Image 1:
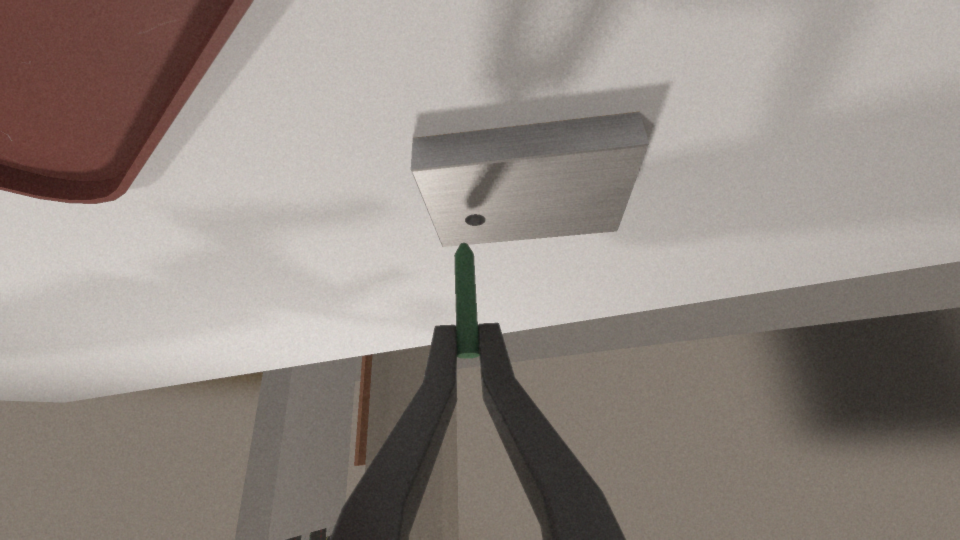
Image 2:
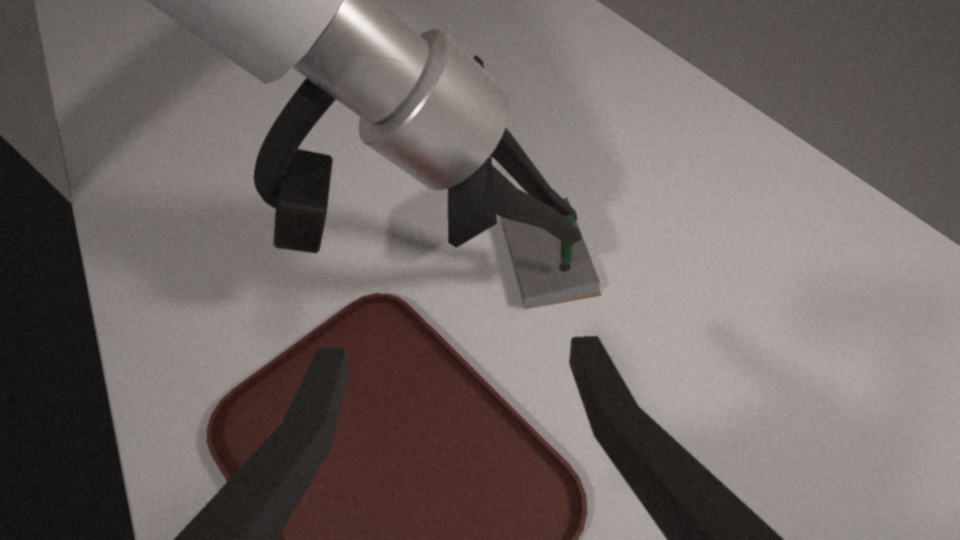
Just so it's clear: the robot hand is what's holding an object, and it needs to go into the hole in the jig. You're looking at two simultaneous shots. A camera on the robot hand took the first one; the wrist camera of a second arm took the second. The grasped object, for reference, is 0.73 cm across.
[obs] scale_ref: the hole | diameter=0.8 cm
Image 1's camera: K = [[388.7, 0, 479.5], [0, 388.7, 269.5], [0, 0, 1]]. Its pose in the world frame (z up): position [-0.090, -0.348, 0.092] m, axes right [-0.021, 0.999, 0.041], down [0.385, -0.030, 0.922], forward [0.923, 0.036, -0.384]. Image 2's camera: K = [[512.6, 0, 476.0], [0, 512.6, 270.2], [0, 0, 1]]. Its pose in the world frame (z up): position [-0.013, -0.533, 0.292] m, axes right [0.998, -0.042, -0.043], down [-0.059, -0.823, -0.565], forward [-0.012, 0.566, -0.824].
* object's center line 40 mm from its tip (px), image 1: [468, 350]
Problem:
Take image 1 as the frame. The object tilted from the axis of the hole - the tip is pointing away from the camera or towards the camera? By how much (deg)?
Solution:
0°
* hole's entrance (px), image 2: [564, 266]
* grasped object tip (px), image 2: [566, 263]
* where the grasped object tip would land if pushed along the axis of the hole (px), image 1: [463, 220]
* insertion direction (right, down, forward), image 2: [0.12, 0.55, 0.83]
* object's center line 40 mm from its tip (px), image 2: [567, 222]
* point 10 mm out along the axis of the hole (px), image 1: [475, 242]
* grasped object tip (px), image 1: [463, 244]
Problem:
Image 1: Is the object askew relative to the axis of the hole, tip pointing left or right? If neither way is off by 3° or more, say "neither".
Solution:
neither
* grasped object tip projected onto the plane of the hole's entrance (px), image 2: [565, 272]
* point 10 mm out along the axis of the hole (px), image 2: [565, 257]
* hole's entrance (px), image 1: [475, 220]
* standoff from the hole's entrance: 0.011 m
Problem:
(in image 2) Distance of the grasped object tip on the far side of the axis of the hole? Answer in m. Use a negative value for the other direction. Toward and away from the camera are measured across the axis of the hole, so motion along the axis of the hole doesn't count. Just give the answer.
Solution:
-0.004
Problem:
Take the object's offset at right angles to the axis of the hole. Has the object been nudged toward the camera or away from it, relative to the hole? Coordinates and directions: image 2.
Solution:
Toward it
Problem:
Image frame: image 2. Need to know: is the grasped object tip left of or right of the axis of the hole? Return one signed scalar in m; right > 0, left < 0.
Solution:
0.001
